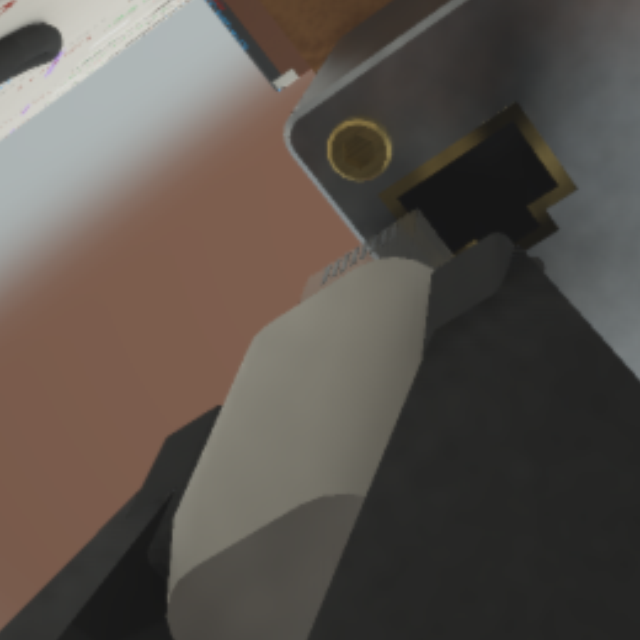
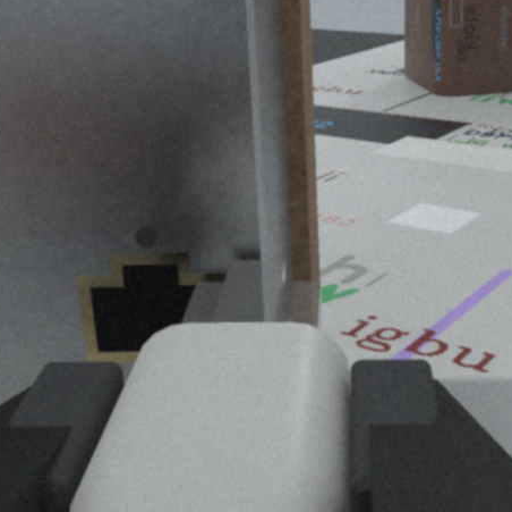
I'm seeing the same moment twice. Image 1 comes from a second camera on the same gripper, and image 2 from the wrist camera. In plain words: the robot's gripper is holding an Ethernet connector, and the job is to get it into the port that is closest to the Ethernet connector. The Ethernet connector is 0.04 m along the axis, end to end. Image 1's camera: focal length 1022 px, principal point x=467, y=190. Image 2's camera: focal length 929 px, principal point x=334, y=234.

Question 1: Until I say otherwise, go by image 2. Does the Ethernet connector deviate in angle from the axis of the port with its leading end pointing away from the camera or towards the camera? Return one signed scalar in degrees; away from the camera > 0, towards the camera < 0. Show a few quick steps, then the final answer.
Leading end at x=260, y=312
30 mm back along its center line: x=220, y=508
If it were straight, that would be at x=220, y=508
The difference has a component of 0.0 px towards the camera
At about 12.98 px/mm, that's 0.0 / 12.98 = 0.0 mm
Its rear end leans asin(0.0 / 30) = 0° that way
So: 0

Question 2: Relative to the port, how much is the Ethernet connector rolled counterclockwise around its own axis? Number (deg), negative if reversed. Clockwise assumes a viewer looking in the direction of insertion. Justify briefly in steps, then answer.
Across its leading end, its midline runs from x=200, y=313 to x=321, y=312
Matched to the port, that would run from x=200, y=313 to x=321, y=311
So it's rolled about 1° clockwise
So: -1

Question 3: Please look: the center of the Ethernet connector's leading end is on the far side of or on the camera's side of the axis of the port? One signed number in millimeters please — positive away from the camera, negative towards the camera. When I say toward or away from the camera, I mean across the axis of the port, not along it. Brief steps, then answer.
Image 2: leading end at x=260, y=312, port at x=155, y=318
Image 1: leading end at x=385, y=271, port at x=477, y=191
Let g be the gap along the axis, d the offset away from image 2's camera, and s the offset to the right in image 2
s ≈ 9.4 mm
In image 2 it looks -4.4 mm out along the axis: 0.46 g + 0.88 d - 0.1 s = -4.4
In image 1 it looks 7.0 mm out along the axis: 0.34 g - 0.91 d + 0.24 s = 7.0
Solving: g = 1.4 mm, d = -4.7 mm
So: -4.7

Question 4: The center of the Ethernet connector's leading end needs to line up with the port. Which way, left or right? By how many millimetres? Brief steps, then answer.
Leading end at x=260, y=312, port at x=155, y=318
Gap along the axis ≈ 1.4 mm
Pushed straight in, it lands at x=262, y=306
Its miss has a component of 97.4 px right
Scale that way ≈ 10.37 px/mm
Offset = 97.4 / 10.37 = 9.4 mm
So: left, 9.4 mm
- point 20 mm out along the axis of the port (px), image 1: x=476, y=295
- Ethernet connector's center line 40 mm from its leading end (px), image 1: x=313, y=609
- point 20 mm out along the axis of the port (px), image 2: x=105, y=430
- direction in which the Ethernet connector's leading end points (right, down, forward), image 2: [0.01, -0.34, 0.94]
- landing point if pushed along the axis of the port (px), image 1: x=386, y=265

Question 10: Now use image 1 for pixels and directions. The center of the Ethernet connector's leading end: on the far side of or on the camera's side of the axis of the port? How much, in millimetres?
far side, 7.8 mm

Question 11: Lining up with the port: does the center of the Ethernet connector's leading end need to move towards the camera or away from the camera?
towards
